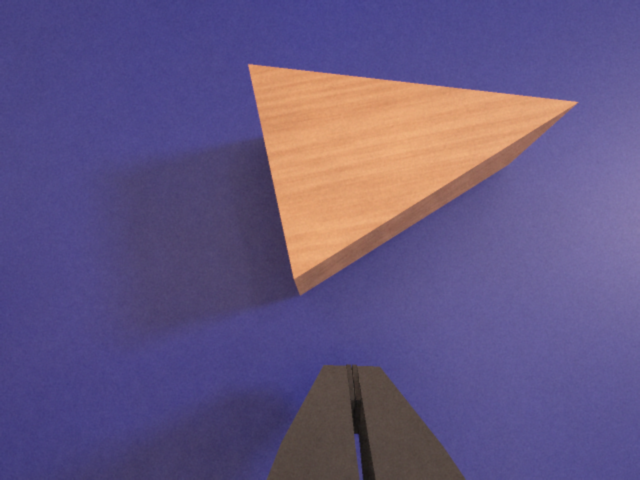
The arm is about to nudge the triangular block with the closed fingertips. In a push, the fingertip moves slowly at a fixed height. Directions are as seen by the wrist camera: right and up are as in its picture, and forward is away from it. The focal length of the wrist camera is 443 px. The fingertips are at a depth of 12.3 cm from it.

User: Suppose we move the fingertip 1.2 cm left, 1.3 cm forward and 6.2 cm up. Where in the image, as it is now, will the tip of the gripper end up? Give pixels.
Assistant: (309, 164)

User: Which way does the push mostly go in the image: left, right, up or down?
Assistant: up

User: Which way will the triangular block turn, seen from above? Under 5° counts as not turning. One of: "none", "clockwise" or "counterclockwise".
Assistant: clockwise

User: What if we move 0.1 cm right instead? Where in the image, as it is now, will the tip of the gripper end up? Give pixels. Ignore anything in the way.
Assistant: (355, 380)

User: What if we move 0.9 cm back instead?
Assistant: (352, 390)

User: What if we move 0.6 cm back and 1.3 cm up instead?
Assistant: (352, 340)

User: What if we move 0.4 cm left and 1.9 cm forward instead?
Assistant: (332, 361)

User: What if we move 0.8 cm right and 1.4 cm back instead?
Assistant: (386, 398)
